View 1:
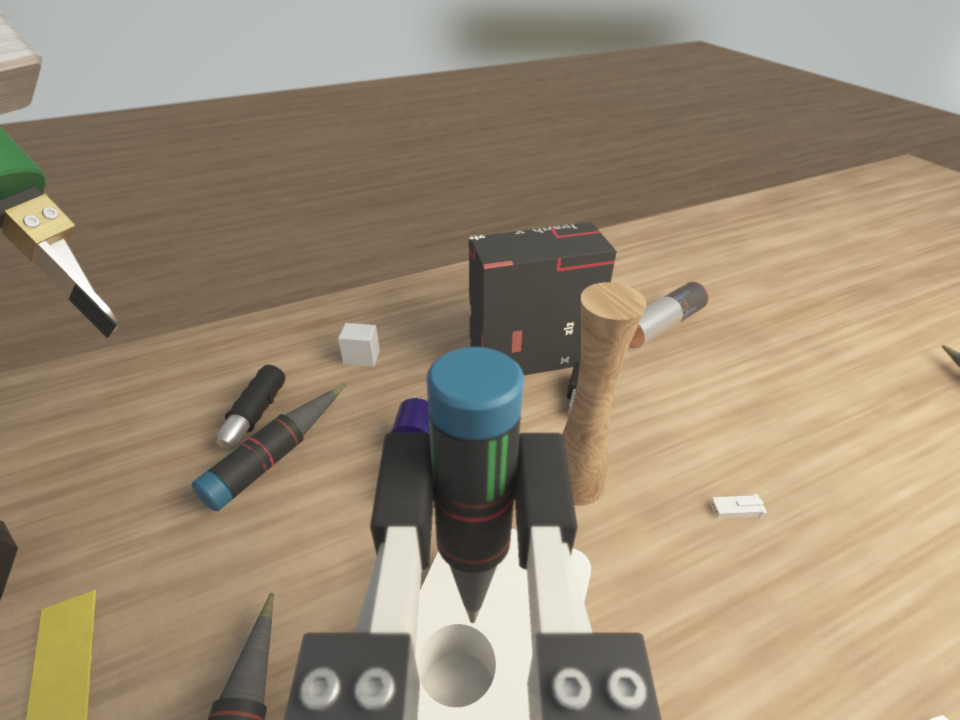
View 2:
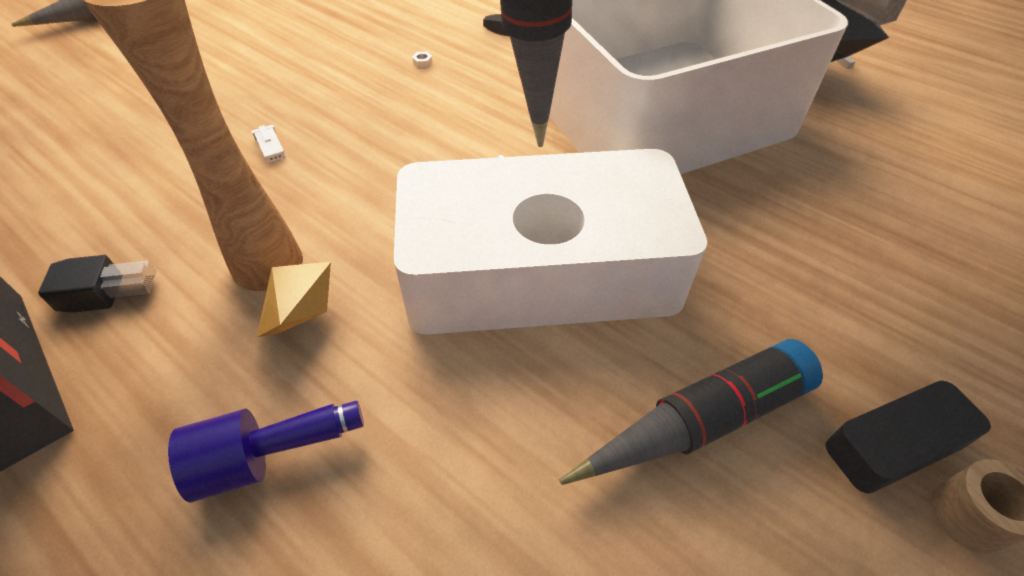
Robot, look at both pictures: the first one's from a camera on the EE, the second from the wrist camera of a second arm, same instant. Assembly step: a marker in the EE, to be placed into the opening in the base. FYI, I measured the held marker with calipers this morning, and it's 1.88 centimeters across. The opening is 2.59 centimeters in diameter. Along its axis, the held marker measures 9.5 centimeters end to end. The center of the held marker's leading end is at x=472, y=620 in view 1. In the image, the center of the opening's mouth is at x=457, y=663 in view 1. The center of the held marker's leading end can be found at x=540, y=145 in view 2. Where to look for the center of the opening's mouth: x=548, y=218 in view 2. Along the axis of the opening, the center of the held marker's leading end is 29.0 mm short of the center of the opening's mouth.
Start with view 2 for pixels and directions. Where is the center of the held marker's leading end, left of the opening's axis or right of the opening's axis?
Left
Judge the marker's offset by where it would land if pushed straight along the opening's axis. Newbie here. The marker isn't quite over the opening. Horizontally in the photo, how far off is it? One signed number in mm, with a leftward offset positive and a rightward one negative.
+4.2 mm
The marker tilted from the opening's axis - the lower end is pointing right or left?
Right
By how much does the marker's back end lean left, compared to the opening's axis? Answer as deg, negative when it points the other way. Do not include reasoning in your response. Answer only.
4
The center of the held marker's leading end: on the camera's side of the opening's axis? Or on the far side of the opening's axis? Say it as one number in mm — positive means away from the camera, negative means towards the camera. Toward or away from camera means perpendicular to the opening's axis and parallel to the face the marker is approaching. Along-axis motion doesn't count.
3.7
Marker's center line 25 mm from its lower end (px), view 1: x=473, y=574
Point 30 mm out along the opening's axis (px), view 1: x=454, y=625
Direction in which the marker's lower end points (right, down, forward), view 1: [-0.01, 0.79, 0.62]
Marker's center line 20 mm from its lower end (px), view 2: x=538, y=91
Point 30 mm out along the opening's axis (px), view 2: x=553, y=150
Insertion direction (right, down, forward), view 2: [0.00, 0.62, 0.78]
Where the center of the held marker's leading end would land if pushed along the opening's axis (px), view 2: x=537, y=210
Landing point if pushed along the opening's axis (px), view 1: x=473, y=657
